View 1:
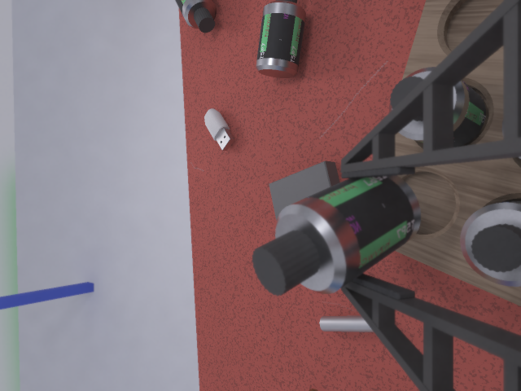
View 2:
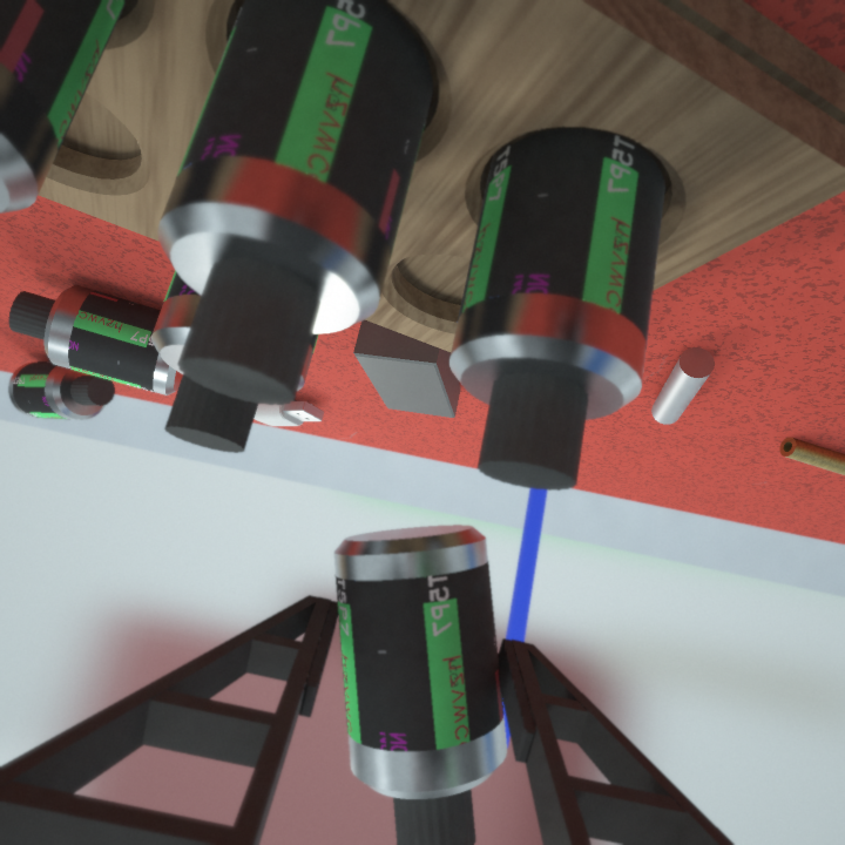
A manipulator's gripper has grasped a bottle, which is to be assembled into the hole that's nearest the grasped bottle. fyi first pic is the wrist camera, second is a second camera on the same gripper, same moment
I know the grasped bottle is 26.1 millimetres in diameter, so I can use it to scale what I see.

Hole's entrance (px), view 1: x=419, y=203
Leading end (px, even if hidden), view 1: x=385, y=205
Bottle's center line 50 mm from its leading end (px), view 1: x=269, y=270
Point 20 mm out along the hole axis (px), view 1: x=400, y=203
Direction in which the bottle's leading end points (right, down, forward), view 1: [0.78, -0.31, 0.54]
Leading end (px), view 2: x=408, y=532
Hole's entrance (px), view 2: x=457, y=299
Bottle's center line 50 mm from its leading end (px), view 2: x=436, y=838
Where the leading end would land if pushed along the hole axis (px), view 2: x=462, y=283
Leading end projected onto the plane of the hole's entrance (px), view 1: x=435, y=203
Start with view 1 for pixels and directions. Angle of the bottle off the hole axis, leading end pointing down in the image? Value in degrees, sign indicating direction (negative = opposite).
-17
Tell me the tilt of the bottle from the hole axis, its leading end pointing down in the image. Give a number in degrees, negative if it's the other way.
-17
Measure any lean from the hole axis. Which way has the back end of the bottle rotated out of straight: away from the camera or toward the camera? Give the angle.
Away from the camera, 12°
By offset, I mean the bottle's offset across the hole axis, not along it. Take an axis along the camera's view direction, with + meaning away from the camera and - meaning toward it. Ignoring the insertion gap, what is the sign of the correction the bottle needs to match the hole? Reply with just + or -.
+
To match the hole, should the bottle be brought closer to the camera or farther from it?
Farther
